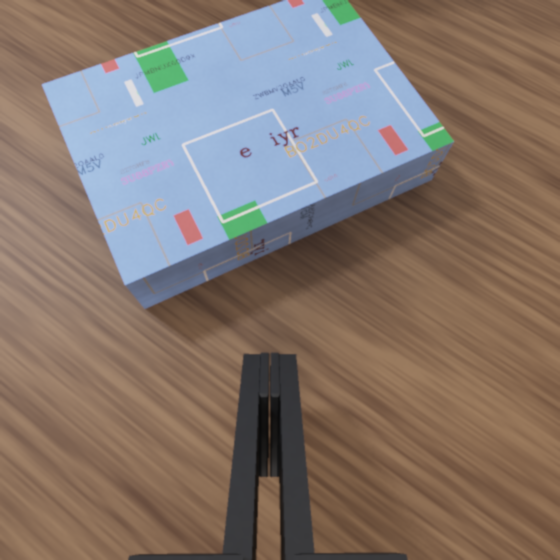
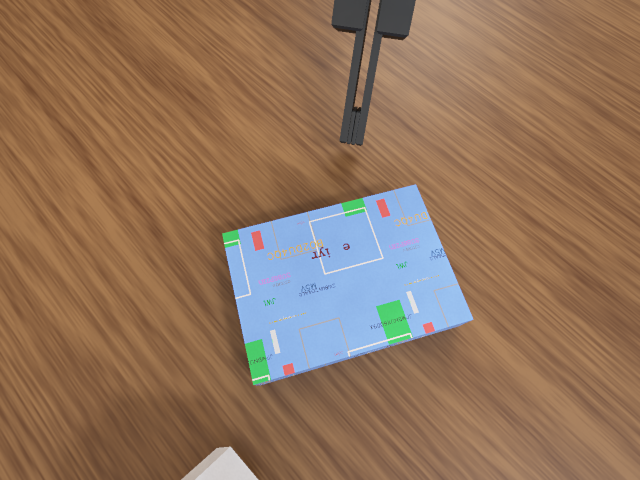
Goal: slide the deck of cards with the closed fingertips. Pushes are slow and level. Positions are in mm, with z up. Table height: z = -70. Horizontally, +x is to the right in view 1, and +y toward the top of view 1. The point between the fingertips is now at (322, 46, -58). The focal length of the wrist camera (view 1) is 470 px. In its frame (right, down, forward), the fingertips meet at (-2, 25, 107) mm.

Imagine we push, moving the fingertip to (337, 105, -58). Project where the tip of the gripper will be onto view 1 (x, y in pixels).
(327, 170)

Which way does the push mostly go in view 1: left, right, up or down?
up

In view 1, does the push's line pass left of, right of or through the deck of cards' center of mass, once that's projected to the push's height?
Right of it

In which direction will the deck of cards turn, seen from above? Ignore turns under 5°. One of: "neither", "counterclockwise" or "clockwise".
counterclockwise
